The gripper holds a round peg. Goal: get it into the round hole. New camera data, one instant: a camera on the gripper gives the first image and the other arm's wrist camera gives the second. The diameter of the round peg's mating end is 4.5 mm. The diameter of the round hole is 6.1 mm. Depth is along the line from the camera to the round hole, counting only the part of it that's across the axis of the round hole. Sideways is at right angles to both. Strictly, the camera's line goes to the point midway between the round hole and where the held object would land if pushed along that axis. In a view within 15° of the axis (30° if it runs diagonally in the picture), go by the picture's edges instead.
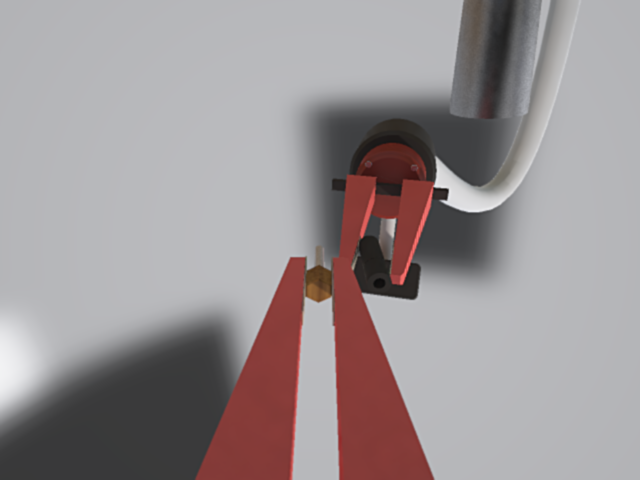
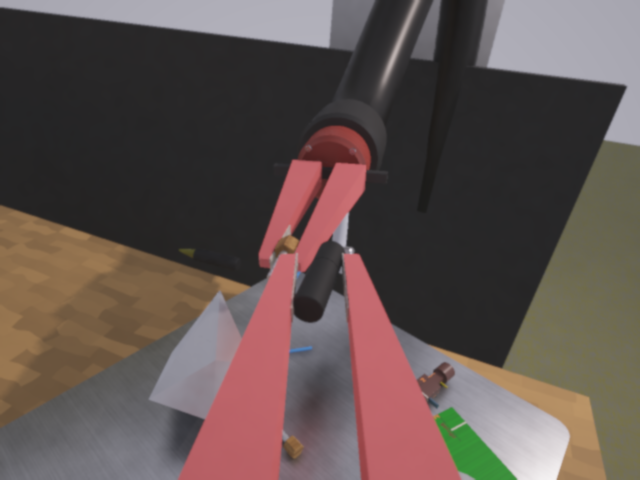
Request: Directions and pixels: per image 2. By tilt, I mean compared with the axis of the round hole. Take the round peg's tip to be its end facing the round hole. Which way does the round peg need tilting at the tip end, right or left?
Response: Left

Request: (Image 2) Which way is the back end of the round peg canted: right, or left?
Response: It's canted left.

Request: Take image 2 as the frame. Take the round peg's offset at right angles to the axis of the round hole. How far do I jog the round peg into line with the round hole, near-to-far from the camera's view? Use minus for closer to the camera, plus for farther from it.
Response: -30 mm

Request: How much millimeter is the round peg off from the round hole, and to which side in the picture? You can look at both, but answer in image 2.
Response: 19 mm to the left

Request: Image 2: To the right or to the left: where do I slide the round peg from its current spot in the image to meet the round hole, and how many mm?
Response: To the right, 19 mm

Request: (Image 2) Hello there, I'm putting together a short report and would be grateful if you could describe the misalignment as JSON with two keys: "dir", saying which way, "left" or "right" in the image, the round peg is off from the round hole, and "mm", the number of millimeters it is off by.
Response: {"dir": "left", "mm": 19}
